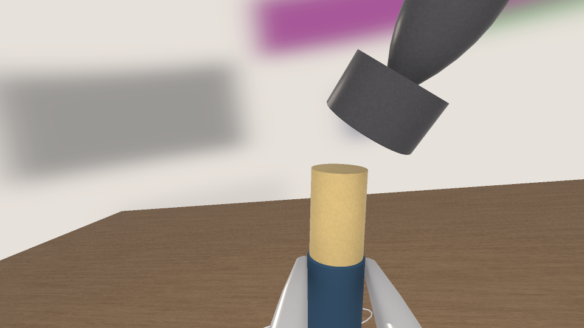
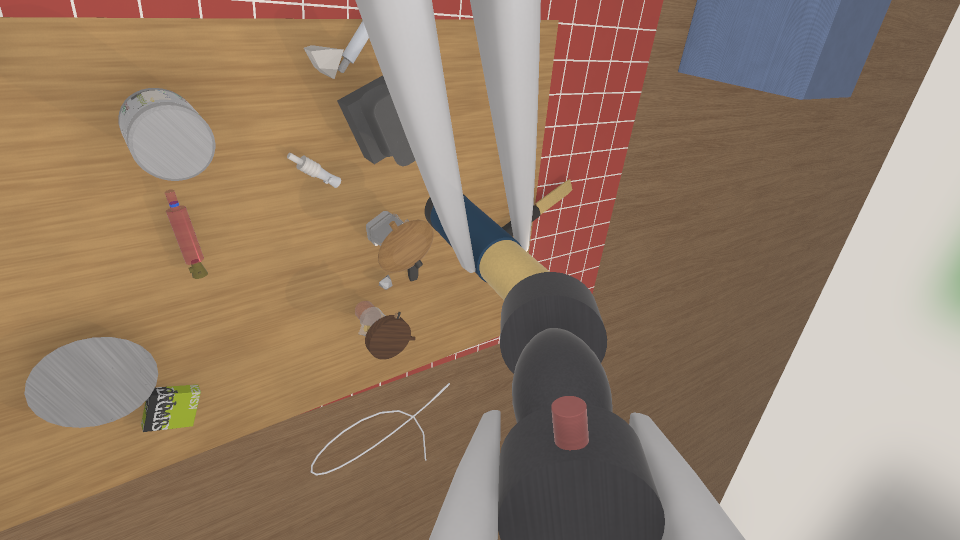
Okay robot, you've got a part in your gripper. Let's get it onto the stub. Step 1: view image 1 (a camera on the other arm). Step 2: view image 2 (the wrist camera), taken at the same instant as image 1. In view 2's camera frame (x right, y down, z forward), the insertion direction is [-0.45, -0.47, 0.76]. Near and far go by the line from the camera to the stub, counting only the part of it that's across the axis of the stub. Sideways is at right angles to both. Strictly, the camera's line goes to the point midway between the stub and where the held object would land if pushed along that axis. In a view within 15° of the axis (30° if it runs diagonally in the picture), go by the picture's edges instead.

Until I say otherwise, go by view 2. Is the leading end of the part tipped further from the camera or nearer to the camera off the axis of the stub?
further

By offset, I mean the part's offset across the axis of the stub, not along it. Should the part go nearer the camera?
No

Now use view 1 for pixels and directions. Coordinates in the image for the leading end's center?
(368, 126)

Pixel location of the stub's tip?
(339, 168)

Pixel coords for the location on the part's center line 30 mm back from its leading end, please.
(438, 22)

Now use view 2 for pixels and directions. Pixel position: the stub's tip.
(544, 303)

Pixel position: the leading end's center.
(549, 316)

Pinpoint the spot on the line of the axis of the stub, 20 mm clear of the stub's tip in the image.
(582, 340)

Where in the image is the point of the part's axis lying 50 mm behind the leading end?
(566, 432)

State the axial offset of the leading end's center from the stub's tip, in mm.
13.1 mm

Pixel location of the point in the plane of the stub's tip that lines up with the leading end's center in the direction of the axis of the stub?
(524, 292)

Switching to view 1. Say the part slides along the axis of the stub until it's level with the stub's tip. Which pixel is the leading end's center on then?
(365, 173)
